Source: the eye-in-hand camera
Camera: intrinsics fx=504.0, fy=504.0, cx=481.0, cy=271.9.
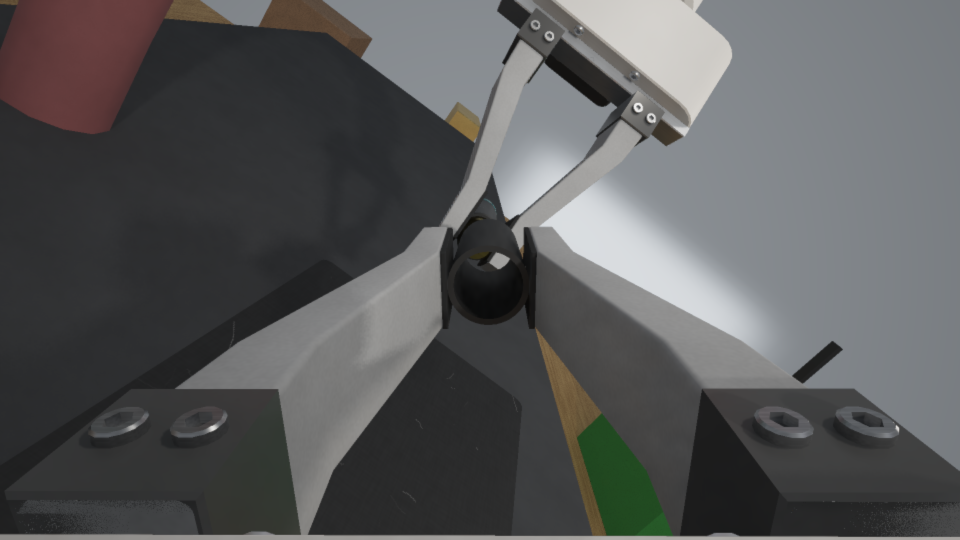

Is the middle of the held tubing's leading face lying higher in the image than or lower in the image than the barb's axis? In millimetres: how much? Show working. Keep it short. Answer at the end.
Leading end at (488,247), barb at (476,243)
Gap along the axis ≈ 35.1 mm
Pushed straight on, it lands at (488,232)
Its miss has a component of 10.8 px up in the image
Scale that way ≈ 2.32 px/mm
Offset = 10.8 / 2.32 = 4.7 mm
Final answer: Higher, 4.7 mm
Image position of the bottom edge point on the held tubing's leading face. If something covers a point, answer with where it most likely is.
(488,275)
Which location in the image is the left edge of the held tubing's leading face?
(459,247)
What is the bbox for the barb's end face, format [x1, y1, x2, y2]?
[460, 228, 491, 259]
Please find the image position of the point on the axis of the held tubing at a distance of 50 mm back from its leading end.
(488,281)
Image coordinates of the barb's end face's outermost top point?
(475,228)
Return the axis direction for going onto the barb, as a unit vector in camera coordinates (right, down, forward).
[0.01, -0.23, 0.97]
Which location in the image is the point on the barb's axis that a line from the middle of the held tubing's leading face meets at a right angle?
(473,260)
